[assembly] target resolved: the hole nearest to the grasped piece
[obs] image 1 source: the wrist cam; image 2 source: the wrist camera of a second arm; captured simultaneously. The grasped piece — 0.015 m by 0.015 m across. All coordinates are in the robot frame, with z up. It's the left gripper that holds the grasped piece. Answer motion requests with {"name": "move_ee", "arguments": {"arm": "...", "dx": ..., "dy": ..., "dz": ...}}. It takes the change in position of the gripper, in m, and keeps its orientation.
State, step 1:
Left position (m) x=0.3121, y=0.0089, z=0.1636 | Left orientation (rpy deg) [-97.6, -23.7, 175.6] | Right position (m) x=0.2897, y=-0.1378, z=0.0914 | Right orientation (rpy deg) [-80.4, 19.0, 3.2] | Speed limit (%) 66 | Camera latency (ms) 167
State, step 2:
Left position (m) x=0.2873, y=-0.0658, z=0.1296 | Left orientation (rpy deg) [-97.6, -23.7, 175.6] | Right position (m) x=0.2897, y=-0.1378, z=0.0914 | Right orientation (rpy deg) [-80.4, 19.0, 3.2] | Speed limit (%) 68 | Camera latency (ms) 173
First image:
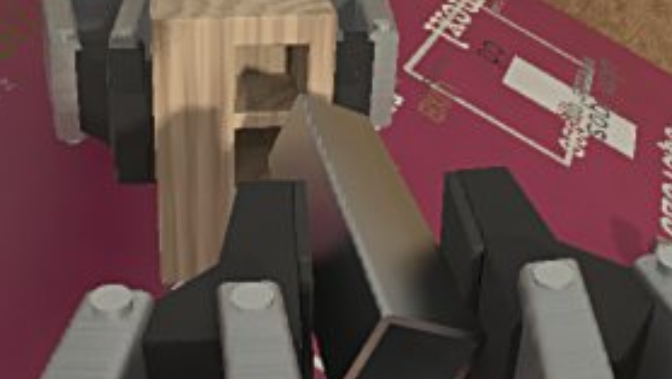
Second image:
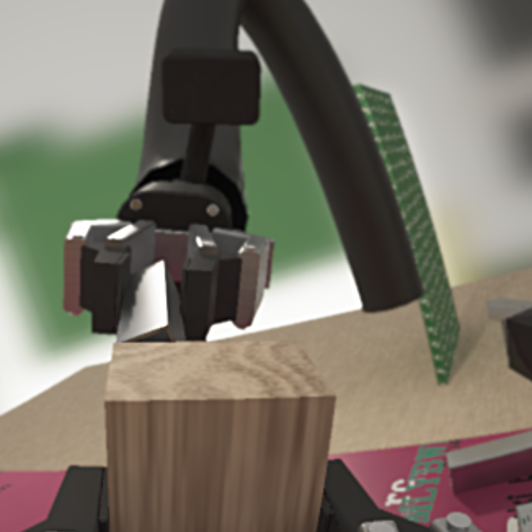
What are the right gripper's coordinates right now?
x=0.2897, y=-0.1378, z=0.0914
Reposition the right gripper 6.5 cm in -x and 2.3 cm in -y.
{"name": "move_ee", "arguments": {"arm": "right", "dx": -0.0650, "dy": -0.0230, "dz": 0.0000}}
